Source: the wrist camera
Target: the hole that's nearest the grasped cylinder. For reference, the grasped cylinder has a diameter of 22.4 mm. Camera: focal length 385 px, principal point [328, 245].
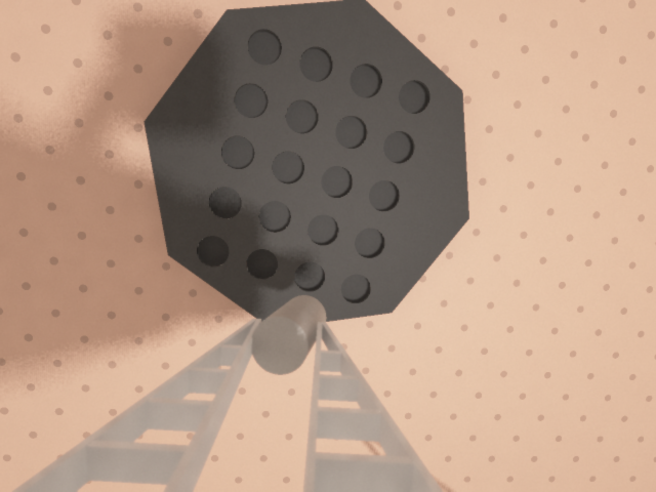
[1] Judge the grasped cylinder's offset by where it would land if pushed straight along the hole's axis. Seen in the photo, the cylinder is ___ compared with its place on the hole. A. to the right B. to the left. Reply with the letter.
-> B
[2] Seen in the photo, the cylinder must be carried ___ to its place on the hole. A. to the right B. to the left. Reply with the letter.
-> A
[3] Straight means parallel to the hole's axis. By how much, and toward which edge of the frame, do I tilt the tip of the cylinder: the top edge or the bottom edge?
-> 6.7° toward the top edge
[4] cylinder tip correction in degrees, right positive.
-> -12.4
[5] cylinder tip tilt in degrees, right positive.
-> 12.4
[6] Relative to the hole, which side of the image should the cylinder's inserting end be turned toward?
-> Left
